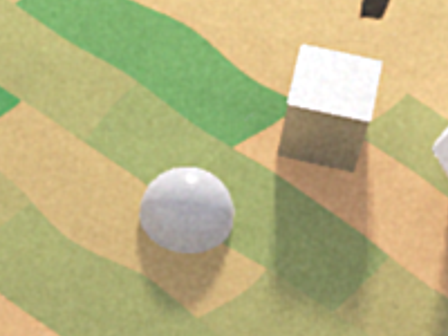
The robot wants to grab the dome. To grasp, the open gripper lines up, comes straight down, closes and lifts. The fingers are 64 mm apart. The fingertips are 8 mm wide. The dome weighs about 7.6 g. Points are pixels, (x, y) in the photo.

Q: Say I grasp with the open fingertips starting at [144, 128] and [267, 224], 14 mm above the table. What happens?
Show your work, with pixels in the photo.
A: Way in: clear.
The fingers overlap it by 4 mm from their tips.
They meet a corner or a slope.
That's too steep for friction to hold.
Answer: It slips out of the fingers as they lift.
